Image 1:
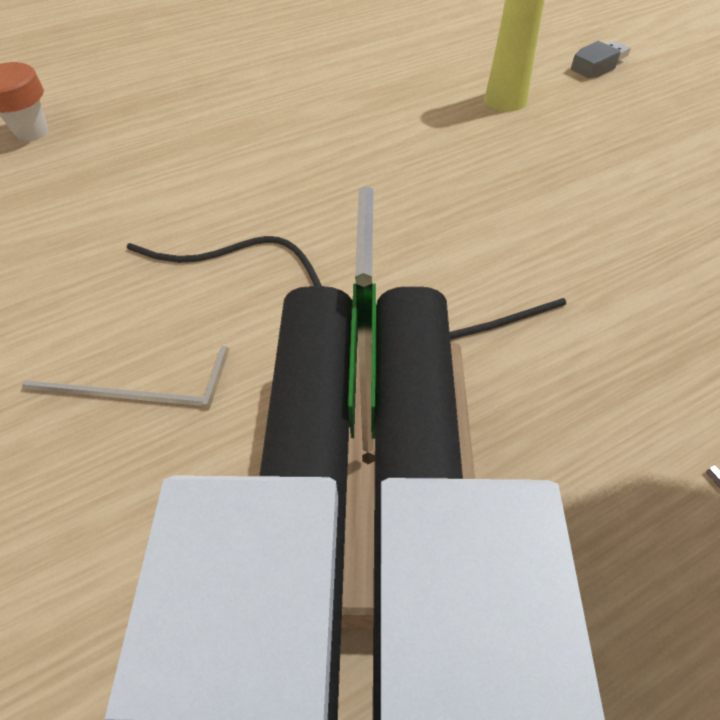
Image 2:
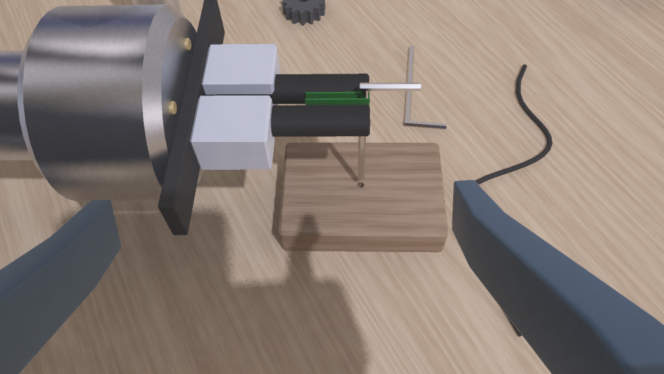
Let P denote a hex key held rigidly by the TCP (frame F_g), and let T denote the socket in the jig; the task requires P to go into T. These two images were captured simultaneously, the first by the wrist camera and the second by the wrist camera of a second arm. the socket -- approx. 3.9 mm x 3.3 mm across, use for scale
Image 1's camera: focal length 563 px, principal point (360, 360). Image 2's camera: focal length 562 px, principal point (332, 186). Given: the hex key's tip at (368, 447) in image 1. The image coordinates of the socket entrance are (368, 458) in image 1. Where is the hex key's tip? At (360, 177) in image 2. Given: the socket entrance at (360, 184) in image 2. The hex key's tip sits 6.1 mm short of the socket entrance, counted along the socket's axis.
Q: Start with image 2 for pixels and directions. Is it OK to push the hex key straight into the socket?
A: Yes. It's lined up and straight, so guide it straight in.
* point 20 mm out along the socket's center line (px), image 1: (367, 420)
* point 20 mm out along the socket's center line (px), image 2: (361, 160)
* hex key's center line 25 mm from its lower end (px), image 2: (361, 146)
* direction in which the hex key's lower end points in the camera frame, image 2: [0.02, 0.55, 0.83]
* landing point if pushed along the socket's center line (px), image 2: (360, 184)
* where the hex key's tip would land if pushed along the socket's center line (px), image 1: (368, 458)
